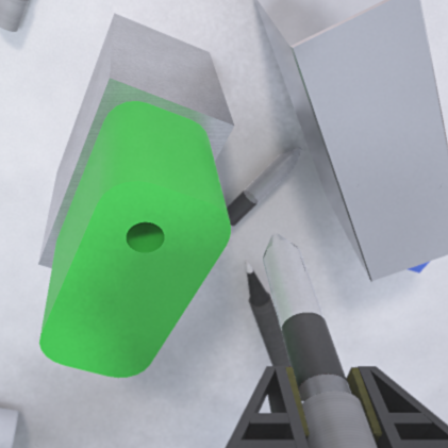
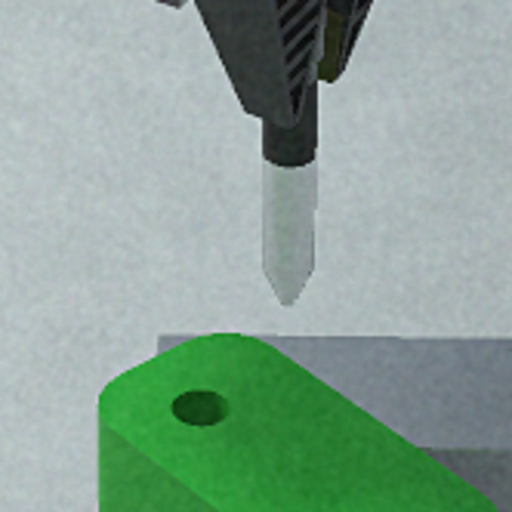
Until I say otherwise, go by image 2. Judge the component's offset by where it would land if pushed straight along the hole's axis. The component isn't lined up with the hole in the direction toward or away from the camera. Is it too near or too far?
Too far

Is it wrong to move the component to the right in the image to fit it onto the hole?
Yes

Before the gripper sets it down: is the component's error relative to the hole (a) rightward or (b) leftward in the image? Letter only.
a
